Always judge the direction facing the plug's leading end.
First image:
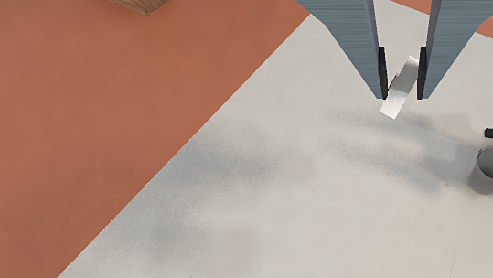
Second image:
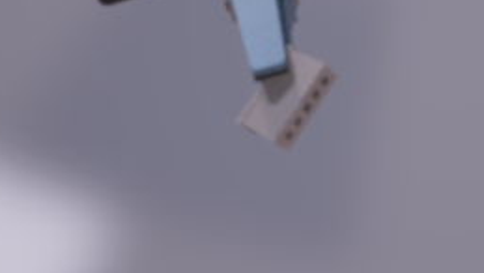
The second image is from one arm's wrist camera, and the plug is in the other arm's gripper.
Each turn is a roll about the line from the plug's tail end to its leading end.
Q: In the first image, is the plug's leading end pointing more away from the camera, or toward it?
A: away

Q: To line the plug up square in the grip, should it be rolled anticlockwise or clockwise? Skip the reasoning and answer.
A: clockwise

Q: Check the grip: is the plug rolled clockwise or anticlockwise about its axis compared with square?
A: anticlockwise
